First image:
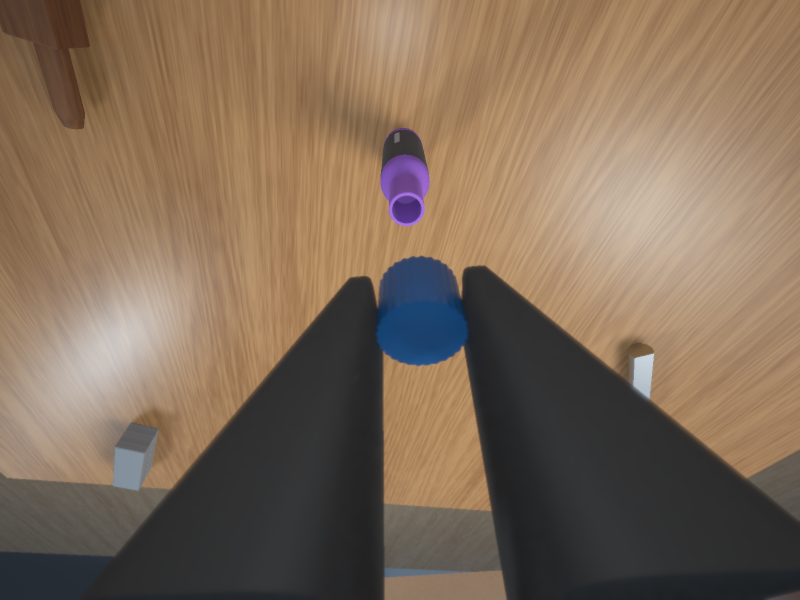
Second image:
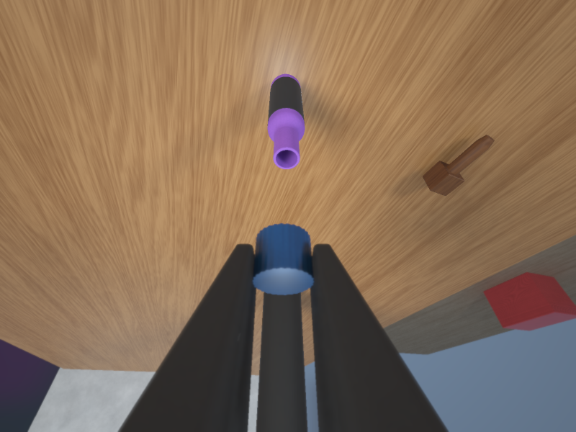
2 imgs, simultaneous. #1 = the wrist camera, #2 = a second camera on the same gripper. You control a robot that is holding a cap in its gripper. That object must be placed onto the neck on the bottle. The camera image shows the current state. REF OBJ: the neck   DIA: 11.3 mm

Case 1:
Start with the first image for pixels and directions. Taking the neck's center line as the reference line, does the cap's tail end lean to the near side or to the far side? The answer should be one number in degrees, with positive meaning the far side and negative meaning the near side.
0
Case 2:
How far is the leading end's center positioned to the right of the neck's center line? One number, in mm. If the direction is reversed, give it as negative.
+1.4
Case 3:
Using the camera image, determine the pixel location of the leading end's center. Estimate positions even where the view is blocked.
(418, 289)
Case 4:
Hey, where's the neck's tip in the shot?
(406, 209)
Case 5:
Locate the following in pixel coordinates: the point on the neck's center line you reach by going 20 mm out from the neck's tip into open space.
(408, 241)
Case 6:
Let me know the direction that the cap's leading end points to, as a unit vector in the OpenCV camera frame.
[-0.01, -0.63, 0.78]
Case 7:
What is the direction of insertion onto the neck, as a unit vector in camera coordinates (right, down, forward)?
[-0.01, -0.63, 0.78]
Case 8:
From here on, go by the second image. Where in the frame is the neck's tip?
(286, 159)
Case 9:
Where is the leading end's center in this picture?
(283, 240)
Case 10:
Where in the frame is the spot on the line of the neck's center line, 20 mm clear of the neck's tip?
(287, 192)
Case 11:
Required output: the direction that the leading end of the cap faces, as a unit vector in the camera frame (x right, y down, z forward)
[-0.01, -0.76, 0.64]
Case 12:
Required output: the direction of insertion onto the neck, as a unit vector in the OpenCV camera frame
[-0.01, -0.76, 0.64]
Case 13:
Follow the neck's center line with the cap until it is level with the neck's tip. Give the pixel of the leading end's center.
(283, 159)
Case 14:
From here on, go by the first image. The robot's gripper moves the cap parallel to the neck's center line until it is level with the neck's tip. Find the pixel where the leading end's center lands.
(411, 209)
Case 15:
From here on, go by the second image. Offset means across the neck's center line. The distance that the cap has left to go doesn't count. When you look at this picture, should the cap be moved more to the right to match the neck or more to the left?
right
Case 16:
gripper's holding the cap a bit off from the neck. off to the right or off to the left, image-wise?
to the left
